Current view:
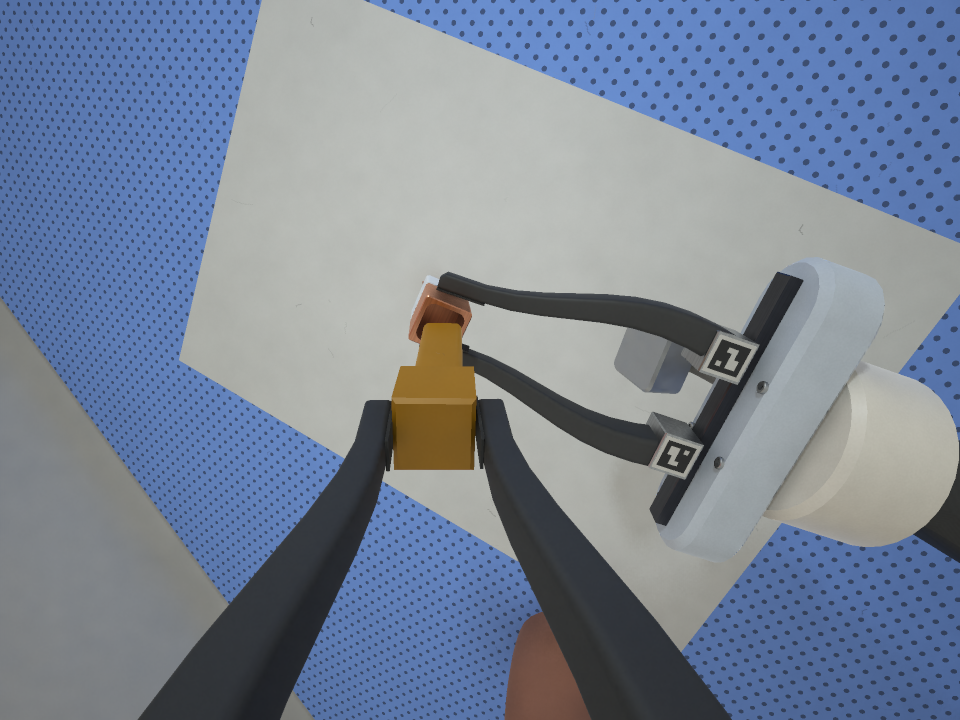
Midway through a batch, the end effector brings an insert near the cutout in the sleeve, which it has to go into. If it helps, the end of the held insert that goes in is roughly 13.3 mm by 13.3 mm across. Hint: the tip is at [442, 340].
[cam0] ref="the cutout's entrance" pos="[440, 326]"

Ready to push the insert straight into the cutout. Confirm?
Not yet. Tilt the insert's back end 3° right, pivoting on its tip. Turn it 23° clockwise, as seen from its back end. Move the insert 1 mm left and 2 mm toward the camera. Then slide it straight in.
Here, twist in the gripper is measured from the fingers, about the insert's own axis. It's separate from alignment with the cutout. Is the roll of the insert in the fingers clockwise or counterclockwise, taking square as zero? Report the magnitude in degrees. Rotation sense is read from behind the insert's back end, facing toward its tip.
0°
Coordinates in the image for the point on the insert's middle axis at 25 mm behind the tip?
[440, 368]
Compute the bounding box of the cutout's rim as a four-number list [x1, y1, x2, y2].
[413, 301, 467, 351]
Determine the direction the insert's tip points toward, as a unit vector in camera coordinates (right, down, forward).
[-0.05, -0.36, 0.93]
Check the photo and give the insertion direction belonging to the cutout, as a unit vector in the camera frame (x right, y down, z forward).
[-0.10, -0.38, 0.92]
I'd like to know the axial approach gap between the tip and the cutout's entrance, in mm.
8
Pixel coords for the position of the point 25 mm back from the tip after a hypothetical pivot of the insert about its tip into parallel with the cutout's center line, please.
[444, 369]
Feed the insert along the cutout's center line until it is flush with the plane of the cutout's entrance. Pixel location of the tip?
[442, 333]
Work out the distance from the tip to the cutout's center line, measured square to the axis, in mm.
2
